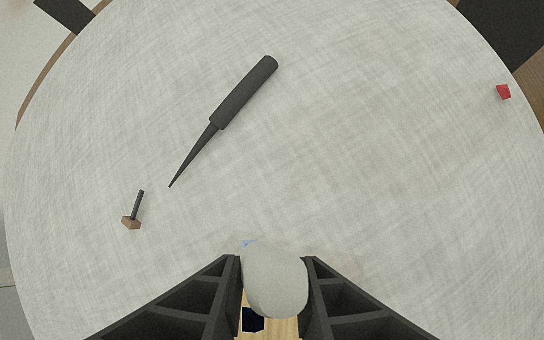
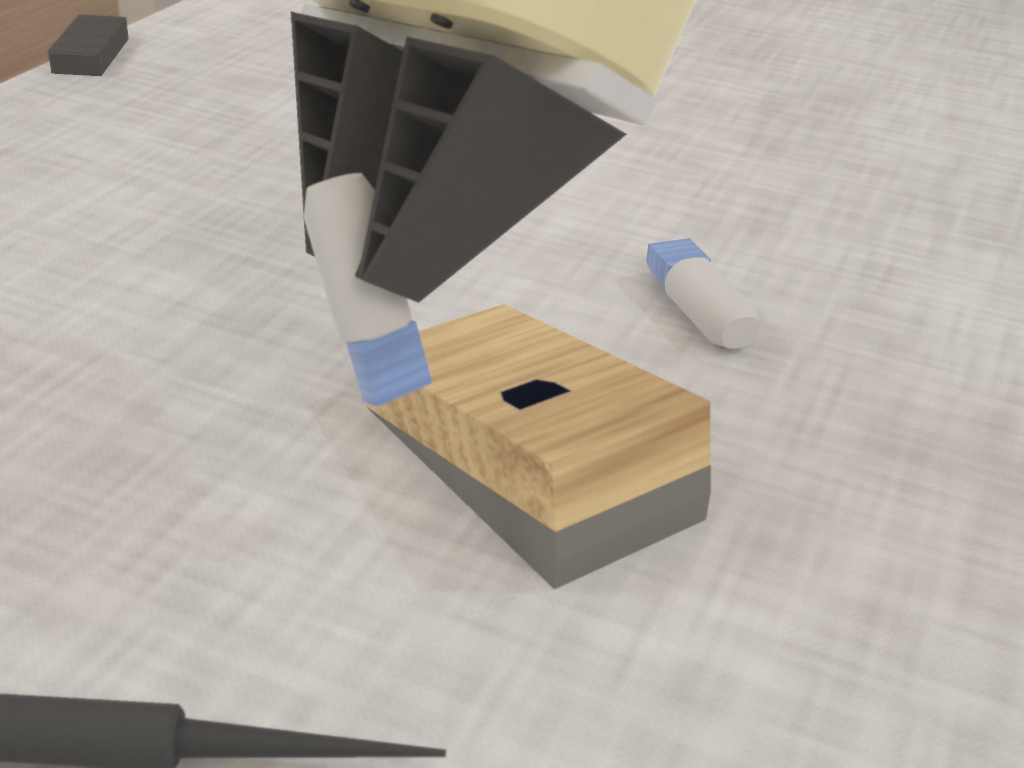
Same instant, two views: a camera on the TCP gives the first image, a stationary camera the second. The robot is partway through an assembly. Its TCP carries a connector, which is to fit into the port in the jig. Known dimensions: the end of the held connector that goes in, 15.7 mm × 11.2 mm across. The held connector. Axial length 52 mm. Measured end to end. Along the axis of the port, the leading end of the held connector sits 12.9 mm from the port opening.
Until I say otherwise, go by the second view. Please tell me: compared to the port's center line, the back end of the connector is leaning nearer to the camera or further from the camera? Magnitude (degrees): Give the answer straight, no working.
7° further
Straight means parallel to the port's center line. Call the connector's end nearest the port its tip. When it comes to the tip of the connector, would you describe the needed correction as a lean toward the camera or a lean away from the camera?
Away
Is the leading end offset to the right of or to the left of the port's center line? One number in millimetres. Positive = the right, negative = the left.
-34
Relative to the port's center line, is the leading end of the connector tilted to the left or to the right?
right
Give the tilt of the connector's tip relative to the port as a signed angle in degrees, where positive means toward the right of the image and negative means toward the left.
+10°
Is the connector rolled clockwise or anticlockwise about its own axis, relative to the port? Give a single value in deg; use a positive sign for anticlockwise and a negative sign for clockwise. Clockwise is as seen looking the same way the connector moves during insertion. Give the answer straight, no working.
1
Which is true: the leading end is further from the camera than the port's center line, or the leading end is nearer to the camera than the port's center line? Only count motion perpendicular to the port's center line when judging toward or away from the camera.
nearer
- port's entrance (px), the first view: (253, 320)
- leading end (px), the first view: (254, 257)
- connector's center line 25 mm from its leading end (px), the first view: (263, 268)
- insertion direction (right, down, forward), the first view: [-0.01, 0.14, 0.99]
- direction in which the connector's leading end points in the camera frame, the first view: [-0.20, 0.21, 0.96]
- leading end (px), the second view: (393, 392)
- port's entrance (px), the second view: (532, 393)
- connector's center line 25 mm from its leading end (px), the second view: (366, 293)
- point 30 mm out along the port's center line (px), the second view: (525, 284)
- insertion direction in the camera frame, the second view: [0.06, 0.90, 0.42]
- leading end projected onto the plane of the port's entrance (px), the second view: (398, 439)
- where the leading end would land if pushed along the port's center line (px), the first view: (256, 251)
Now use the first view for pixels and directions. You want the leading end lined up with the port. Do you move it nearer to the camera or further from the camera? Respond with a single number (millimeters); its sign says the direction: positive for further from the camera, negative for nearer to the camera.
39
